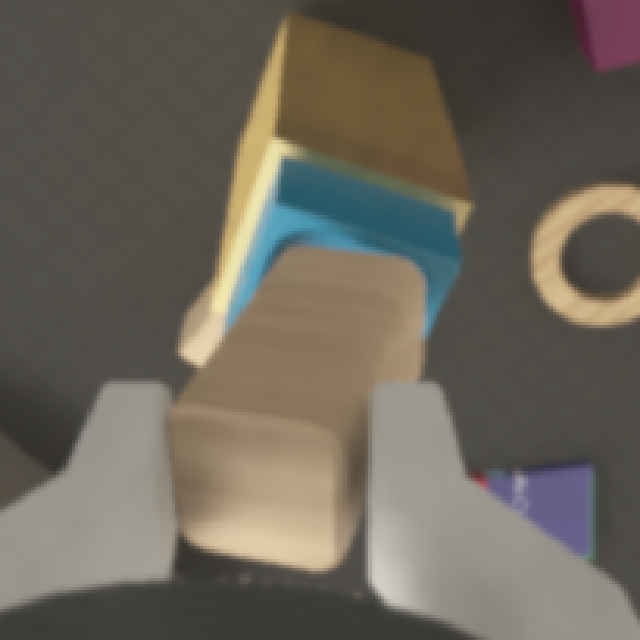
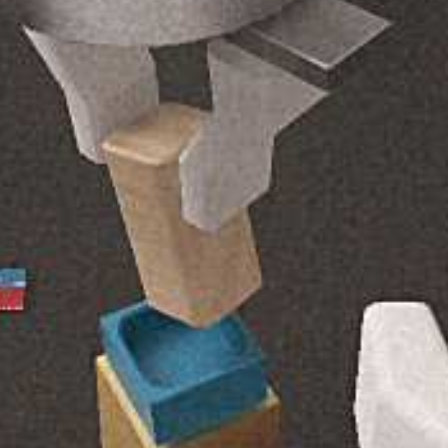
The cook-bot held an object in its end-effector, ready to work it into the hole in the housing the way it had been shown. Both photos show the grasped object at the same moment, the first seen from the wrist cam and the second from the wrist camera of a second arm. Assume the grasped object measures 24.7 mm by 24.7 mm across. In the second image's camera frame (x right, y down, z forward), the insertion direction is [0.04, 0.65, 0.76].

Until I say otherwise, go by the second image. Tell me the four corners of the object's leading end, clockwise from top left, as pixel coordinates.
[147, 304], [206, 261], [264, 284], [205, 330]
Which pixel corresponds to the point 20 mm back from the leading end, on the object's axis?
[189, 231]
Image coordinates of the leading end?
[205, 294]
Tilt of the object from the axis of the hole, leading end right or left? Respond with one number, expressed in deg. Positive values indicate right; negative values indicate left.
8
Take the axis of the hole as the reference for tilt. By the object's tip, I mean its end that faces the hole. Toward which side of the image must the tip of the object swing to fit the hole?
Left
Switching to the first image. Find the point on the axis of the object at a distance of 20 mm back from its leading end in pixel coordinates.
[317, 377]
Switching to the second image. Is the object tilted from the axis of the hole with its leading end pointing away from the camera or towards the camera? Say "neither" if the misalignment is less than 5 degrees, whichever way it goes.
towards
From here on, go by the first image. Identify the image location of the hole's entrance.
[336, 312]
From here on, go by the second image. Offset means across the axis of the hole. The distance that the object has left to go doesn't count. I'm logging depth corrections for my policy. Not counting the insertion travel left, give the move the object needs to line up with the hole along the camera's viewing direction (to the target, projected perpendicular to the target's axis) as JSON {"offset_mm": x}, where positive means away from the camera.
{"offset_mm": -3}
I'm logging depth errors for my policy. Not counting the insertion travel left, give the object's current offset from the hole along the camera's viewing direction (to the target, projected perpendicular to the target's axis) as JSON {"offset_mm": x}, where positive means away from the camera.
{"offset_mm": 3}
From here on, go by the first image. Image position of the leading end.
[352, 314]
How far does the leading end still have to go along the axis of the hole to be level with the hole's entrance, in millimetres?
13 mm
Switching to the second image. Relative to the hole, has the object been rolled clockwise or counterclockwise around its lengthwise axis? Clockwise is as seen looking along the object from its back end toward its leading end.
counterclockwise
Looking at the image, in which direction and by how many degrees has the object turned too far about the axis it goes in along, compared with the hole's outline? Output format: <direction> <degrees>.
counterclockwise 20
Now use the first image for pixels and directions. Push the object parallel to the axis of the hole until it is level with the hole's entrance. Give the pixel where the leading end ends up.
[352, 275]
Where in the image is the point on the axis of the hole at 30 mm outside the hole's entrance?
[333, 415]
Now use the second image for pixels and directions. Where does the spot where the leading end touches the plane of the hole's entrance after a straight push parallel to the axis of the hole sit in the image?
[208, 325]
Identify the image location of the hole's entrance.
[181, 336]
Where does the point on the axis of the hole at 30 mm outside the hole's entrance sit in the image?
[172, 259]
